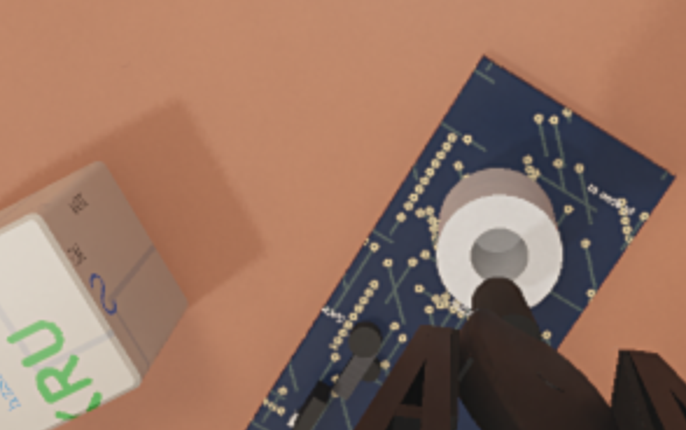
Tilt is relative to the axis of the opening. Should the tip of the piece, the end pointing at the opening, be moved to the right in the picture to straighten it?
Yes
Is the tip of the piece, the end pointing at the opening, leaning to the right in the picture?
No
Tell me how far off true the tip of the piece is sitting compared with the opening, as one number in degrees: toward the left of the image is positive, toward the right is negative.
5°
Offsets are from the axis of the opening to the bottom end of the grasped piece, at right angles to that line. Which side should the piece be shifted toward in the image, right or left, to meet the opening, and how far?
Right, 0.8 mm
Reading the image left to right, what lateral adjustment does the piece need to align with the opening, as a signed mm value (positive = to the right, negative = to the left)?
+0.8 mm
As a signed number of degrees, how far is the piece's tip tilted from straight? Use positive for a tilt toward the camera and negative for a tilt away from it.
-3°
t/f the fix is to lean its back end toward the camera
false
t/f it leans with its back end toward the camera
true
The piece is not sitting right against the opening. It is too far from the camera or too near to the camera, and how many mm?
Too far from the camera, by 3.8 mm.
